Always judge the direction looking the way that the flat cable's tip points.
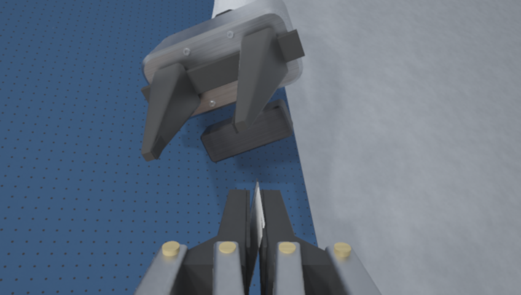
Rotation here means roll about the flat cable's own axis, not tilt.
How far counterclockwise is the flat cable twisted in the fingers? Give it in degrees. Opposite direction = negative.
-10
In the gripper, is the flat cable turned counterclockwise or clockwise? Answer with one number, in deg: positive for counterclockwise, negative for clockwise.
-10
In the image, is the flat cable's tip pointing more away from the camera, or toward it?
Away
